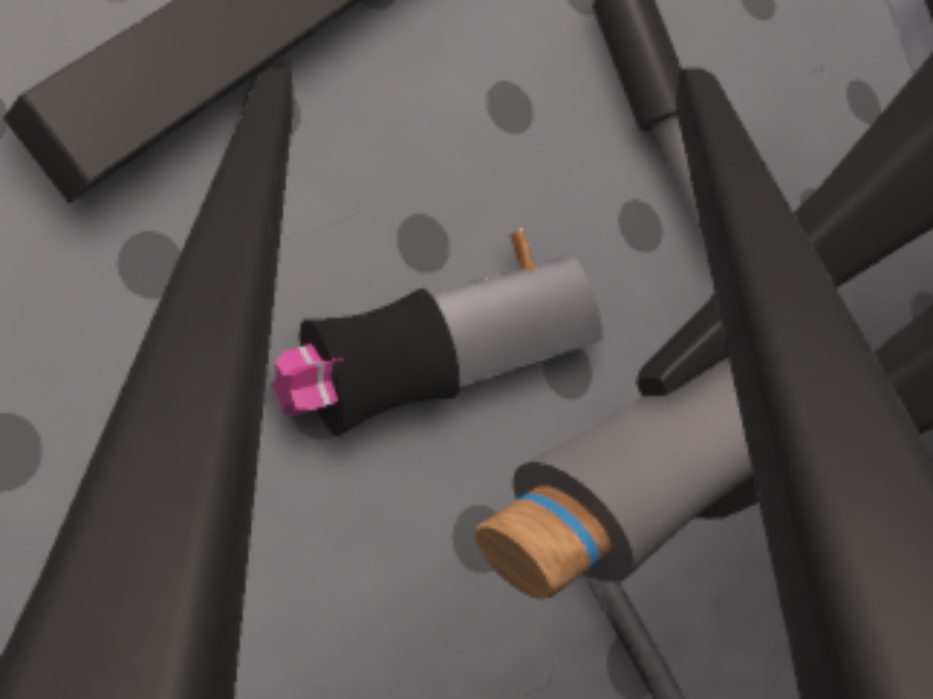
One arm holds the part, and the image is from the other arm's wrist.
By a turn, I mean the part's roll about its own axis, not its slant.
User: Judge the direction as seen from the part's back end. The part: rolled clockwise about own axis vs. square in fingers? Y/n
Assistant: no

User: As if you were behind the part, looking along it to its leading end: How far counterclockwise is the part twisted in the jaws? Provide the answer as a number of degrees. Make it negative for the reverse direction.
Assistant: +31.2

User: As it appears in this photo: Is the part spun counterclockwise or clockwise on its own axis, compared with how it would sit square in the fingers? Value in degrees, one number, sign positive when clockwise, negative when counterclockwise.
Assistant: +31.2

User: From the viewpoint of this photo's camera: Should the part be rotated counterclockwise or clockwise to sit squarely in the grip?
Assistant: counterclockwise
